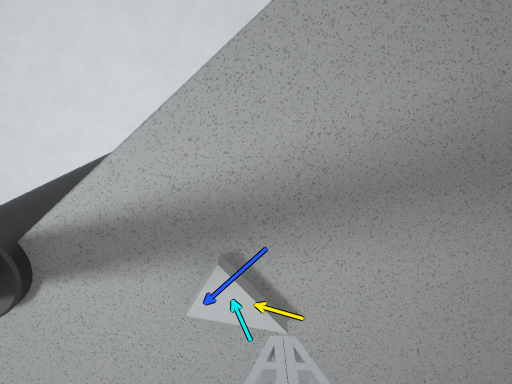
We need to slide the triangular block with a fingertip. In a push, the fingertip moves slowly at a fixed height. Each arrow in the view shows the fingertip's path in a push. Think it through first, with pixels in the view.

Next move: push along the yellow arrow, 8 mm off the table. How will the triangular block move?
Center of mass: (231, 299)
Path: (302, 318) to (256, 305)
Looking along the push, its line passes 1 mm left of the center of mass.
The fingertip meets that side 60° from head-on, so it slides along it, and the force ends up left of the center of mass.
That turns it clockwise.
Answer: It slides, and turns clockwise by about 20° (seen from above).
